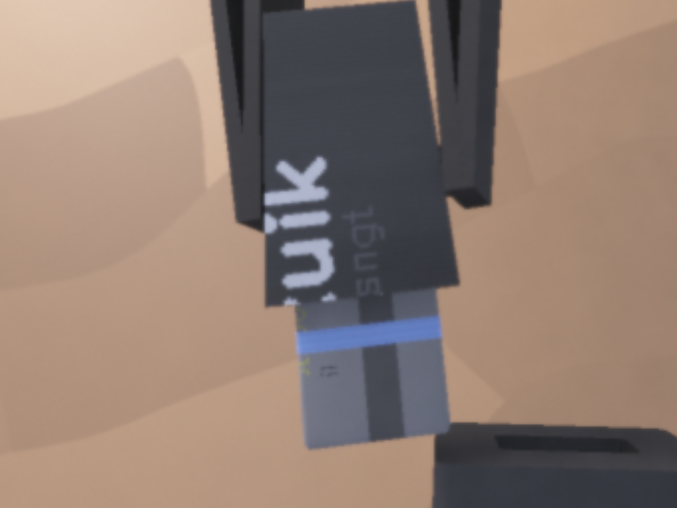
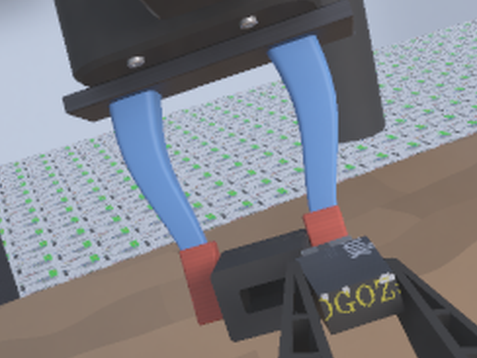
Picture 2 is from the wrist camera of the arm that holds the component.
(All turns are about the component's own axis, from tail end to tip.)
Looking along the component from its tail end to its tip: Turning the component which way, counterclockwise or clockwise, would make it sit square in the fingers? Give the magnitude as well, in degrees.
clockwise, 16°
